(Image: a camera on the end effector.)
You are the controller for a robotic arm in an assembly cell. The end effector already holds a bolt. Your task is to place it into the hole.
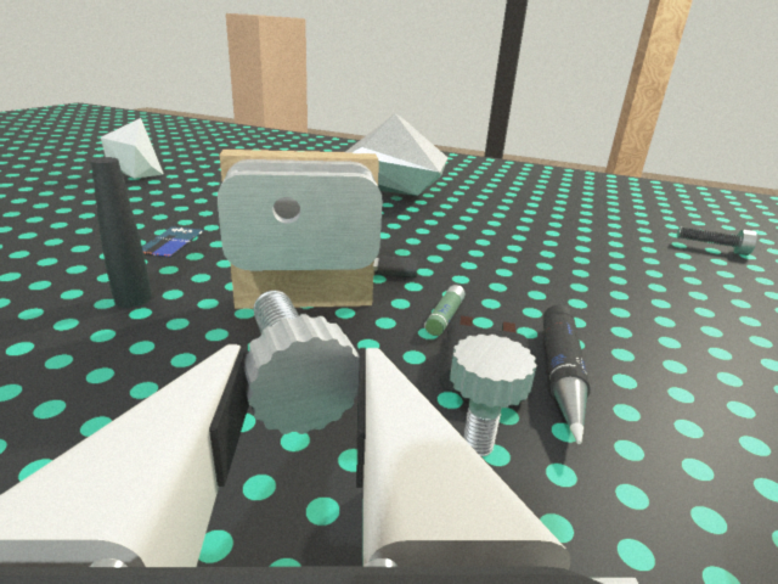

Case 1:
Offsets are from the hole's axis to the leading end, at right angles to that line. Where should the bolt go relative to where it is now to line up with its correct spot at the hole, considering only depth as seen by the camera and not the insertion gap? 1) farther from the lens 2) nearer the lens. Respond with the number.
2

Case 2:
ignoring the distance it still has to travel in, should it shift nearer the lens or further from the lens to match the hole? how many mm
nearer the lens, 2.9 mm

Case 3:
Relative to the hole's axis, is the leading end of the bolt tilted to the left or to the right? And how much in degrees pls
15° left

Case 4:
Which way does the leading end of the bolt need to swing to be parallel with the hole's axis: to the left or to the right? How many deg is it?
15° right

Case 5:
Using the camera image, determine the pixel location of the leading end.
[272, 306]

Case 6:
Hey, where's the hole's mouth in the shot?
[286, 210]

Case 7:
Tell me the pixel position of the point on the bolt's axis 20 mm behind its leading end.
[287, 340]

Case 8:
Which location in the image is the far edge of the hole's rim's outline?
[285, 223]

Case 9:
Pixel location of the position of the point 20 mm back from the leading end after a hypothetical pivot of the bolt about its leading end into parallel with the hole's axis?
[268, 342]

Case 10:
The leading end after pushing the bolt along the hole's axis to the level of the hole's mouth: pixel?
[281, 215]
